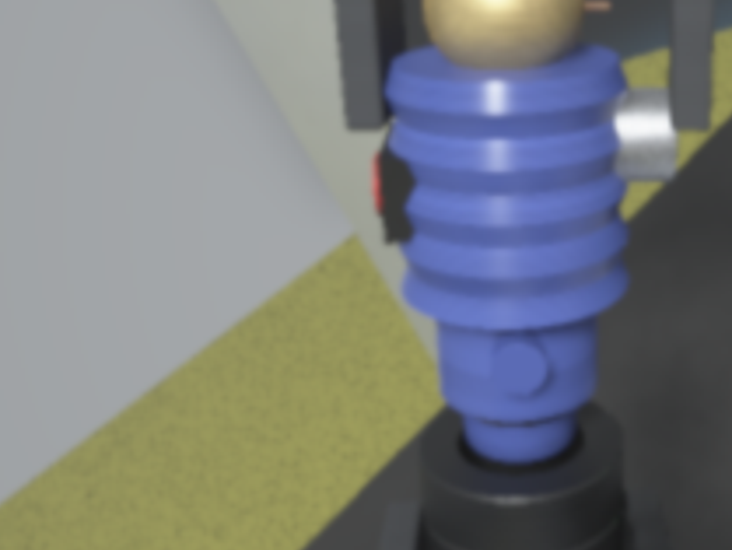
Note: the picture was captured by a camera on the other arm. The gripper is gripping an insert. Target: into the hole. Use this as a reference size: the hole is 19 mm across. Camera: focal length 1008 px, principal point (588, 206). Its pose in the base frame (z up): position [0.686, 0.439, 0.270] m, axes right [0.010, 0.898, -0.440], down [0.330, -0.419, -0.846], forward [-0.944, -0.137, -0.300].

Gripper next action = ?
It's lined up and straight, so slide it straight in.
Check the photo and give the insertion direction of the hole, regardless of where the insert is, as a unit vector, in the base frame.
[0.00, -0.43, -0.90]
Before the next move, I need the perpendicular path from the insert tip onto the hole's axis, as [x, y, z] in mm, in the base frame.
[0.0, 0.0, 0.0]
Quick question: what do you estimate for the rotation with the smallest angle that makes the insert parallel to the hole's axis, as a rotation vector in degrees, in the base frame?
[0, 0, 0]
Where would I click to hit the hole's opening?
(521, 438)
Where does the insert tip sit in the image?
(521, 431)
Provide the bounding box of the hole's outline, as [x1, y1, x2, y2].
[458, 405, 583, 474]
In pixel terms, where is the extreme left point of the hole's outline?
(458, 441)
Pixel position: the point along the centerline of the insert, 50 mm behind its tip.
(508, 106)
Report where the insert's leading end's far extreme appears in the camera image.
(520, 404)
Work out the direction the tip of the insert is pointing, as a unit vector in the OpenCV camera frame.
[0.01, 0.94, 0.33]
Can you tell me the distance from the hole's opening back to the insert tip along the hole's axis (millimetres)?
1.2 mm
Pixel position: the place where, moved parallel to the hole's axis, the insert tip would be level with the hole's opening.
(521, 438)
